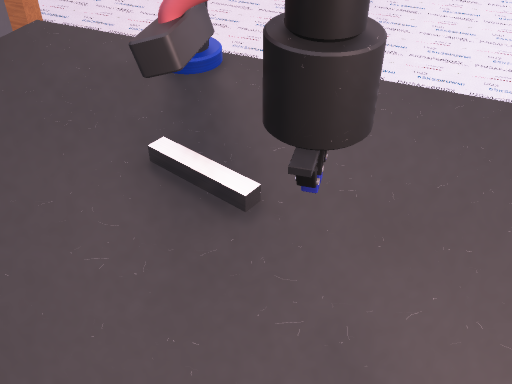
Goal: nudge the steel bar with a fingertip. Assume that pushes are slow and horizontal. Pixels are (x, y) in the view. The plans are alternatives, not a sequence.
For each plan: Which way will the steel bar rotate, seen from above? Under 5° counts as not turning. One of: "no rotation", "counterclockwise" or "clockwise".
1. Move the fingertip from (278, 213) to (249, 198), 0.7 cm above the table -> no rotation
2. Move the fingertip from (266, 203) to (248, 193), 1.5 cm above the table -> no rotation
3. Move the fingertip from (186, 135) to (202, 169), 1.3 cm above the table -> counterclockwise
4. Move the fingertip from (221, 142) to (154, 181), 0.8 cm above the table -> counterclockwise
